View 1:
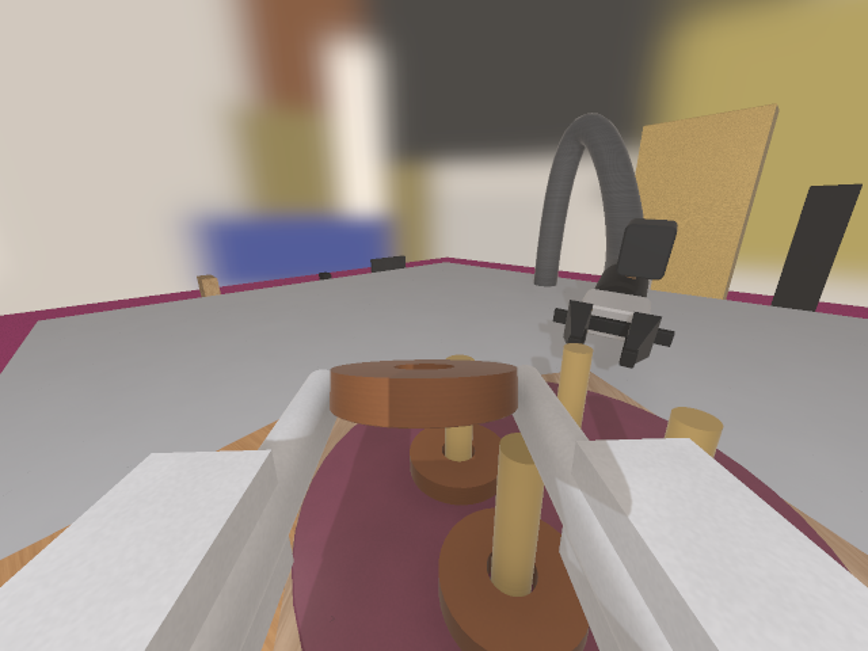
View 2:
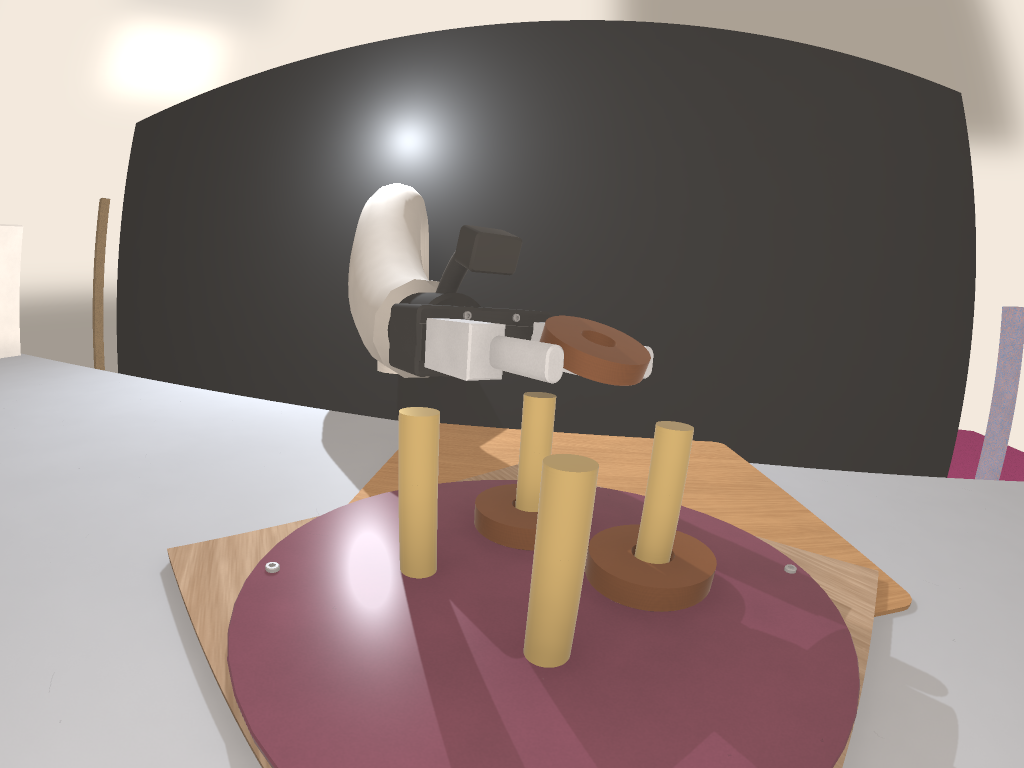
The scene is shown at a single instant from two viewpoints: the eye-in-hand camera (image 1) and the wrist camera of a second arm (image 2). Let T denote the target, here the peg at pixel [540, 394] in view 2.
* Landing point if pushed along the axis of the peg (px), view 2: (588, 391)
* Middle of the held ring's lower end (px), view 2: (591, 358)
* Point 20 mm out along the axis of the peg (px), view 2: (543, 346)
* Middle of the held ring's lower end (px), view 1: (424, 403)
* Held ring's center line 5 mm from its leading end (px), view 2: (595, 348)
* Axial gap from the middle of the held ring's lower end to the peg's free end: 15 mm

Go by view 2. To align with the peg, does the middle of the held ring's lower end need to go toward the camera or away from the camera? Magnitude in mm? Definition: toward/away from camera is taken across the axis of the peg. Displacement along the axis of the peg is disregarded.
Toward, 19 mm
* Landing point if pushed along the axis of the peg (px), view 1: (425, 449)
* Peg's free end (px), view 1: (523, 447)

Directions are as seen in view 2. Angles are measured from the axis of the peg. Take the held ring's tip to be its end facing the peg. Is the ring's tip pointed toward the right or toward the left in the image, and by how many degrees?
Toward the left, 13°
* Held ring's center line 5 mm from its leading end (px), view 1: (424, 384)

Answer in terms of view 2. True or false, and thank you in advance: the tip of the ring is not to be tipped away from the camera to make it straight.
True

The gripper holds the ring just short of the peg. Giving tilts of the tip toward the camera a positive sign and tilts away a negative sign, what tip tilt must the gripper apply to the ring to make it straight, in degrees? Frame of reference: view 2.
+16°
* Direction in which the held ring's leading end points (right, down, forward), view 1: [0.01, 1.00, -0.03]
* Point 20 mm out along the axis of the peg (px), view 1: (529, 385)

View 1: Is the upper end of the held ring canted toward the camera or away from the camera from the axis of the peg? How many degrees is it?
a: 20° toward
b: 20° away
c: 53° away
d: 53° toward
b

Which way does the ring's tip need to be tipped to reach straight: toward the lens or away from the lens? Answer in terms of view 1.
Away from the lens, by 20°.

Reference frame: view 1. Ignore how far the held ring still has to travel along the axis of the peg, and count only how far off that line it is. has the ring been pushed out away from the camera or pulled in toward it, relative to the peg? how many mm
pulled in toward the camera, 5 mm

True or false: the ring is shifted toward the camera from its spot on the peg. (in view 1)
True
